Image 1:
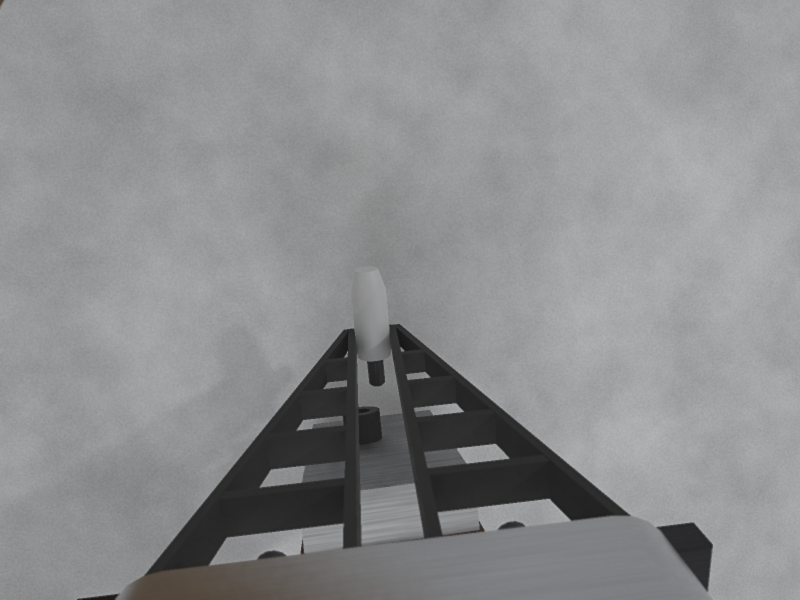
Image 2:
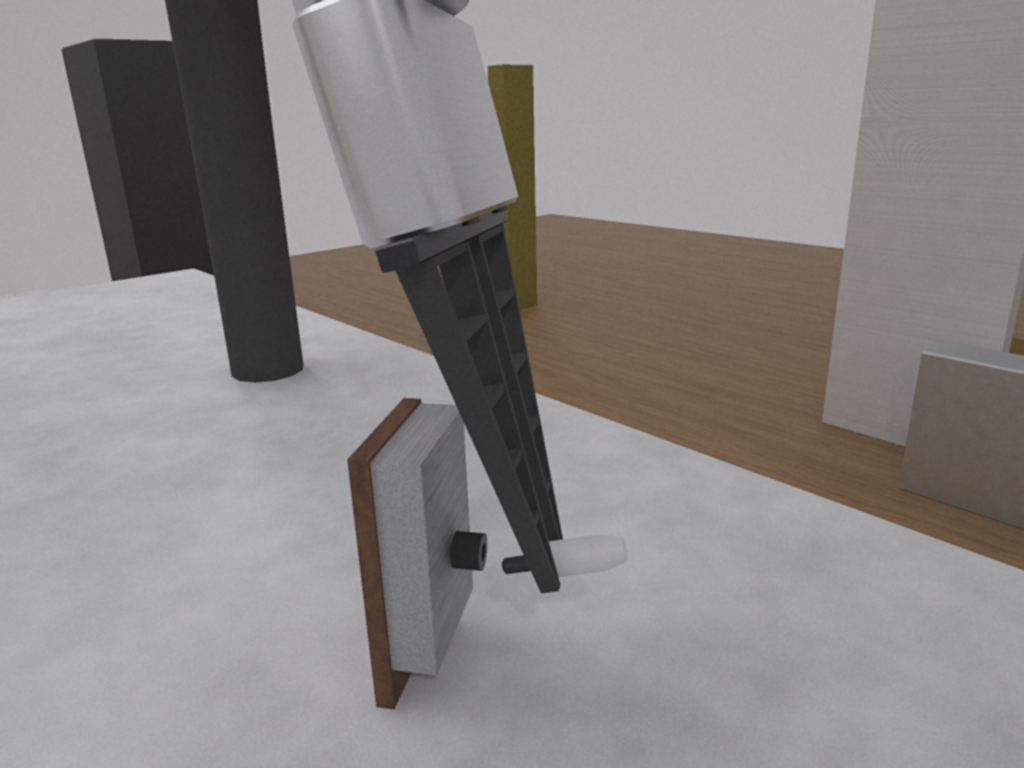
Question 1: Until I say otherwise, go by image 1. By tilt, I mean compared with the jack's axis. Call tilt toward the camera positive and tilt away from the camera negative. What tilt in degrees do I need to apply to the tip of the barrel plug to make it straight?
+15°
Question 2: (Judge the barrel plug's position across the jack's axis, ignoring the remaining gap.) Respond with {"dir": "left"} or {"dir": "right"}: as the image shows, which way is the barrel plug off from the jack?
{"dir": "right"}
